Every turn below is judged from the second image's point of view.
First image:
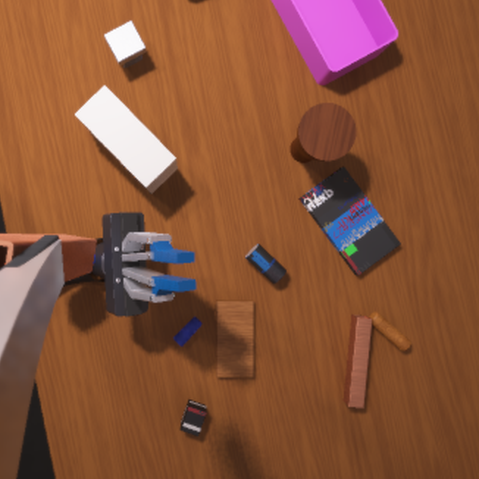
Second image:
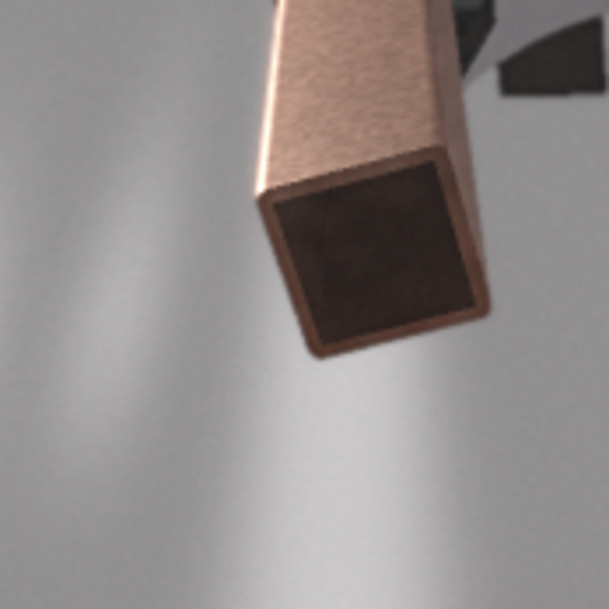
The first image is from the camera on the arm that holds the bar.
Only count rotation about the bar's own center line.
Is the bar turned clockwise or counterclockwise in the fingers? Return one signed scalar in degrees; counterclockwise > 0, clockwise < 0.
8.8
